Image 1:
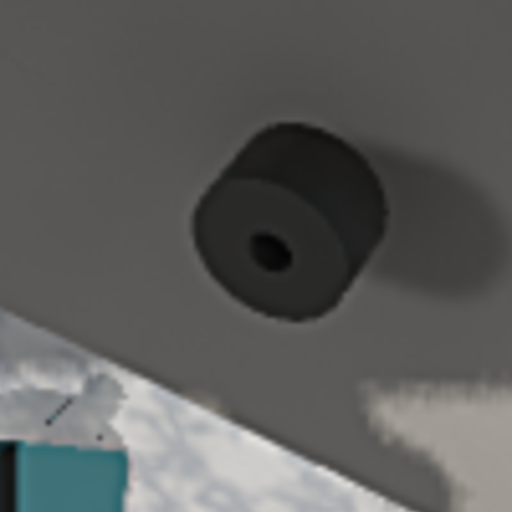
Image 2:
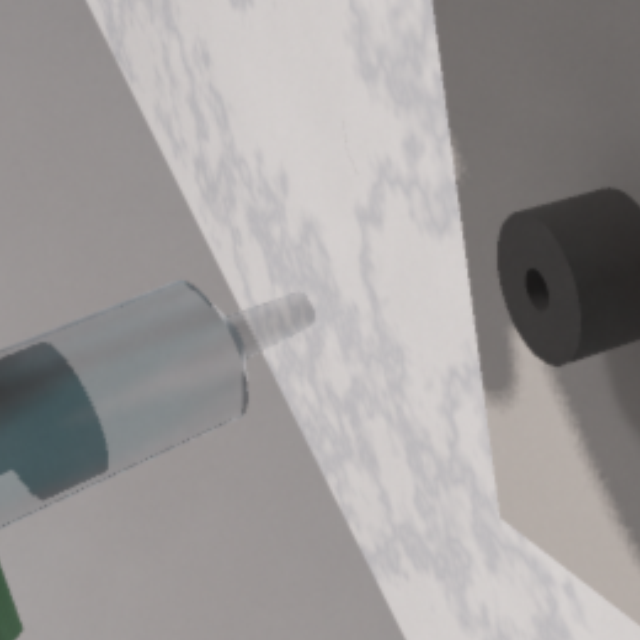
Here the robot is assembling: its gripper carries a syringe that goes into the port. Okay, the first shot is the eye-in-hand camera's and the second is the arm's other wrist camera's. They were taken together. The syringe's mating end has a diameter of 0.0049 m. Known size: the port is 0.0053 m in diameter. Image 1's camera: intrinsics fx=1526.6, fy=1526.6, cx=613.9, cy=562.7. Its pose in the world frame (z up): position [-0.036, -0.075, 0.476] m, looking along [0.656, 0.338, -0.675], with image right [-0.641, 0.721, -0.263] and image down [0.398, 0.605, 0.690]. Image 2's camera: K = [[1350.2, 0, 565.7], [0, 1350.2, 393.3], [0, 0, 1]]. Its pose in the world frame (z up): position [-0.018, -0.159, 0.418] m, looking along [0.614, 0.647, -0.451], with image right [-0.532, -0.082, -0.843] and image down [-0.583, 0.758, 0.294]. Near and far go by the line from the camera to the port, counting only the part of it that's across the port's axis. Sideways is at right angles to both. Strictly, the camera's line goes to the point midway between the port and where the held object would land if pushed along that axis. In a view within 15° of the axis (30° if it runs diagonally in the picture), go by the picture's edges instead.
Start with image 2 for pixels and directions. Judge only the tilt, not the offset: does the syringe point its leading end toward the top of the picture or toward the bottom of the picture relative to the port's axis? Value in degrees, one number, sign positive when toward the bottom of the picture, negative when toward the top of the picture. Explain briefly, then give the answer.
Leading end at (304, 308)
30 mm back along its center line: (37, 423)
If it were straight, that would be at (16, 390)
The difference has a component of 37.3 px toward the bottom of the picture
At about 10.52 px/mm, that's 37.3 / 10.52 = 3.5 mm
Its tail end leans asin(3.5 / 30) = 7° that way, so its leading end points toward the top of the picture
=> -7
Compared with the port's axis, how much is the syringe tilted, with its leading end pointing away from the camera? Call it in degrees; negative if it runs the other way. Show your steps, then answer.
If it were straight, the syringe would be seen about 73° from end-on
It's seen about 65° from end-on
Its tail end leans 73 - 65 = 8° nearer to the camera, so its leading end points further from the camera
=> 8
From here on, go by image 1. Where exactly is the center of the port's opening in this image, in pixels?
(269, 252)
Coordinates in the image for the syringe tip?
(105, 390)
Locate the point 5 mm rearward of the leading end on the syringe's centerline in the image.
(85, 417)
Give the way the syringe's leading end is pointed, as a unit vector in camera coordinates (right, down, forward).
[0.14, -0.61, 0.78]
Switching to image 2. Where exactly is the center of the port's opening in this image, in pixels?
(537, 289)
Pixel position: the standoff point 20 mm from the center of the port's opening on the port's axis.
(382, 337)
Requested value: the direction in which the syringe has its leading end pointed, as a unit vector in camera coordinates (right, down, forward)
[0.74, -0.40, 0.55]
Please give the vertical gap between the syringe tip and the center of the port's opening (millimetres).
27.6 mm
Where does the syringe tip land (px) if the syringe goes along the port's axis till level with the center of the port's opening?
(526, 245)
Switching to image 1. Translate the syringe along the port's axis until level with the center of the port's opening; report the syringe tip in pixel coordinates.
(225, 240)
